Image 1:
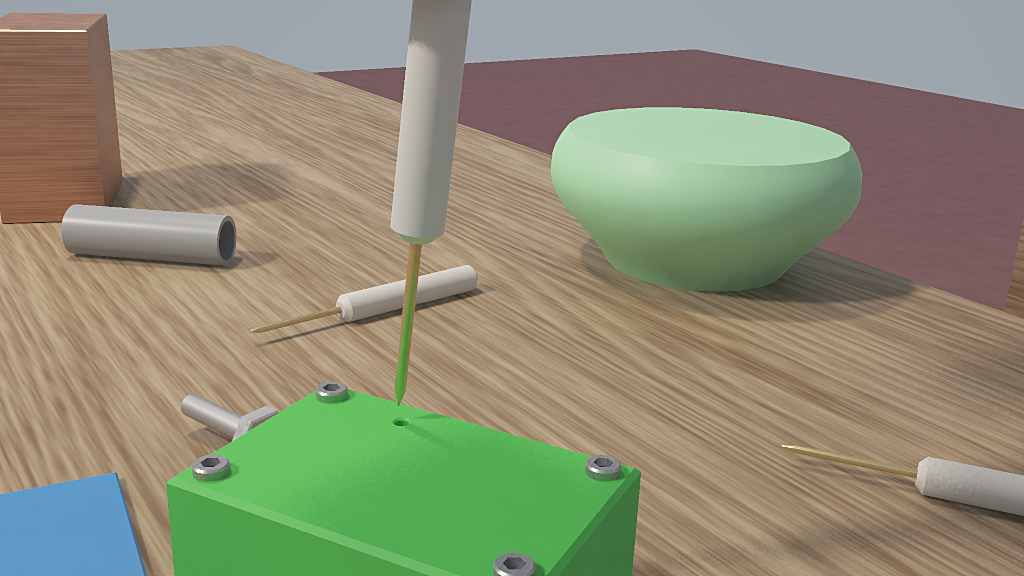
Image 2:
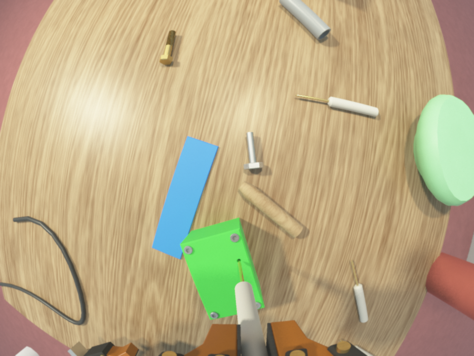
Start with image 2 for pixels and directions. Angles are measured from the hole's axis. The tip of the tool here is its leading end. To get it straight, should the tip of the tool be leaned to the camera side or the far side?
Lean it 5° to the far side.
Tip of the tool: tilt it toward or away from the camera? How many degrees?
Away, 5°
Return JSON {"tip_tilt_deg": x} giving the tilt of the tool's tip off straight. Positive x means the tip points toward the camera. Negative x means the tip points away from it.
{"tip_tilt_deg": 5}
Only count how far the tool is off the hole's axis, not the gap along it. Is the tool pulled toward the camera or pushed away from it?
pulled
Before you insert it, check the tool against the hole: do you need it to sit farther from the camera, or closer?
Farther
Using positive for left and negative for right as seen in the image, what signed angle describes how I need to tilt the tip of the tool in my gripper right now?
-3°
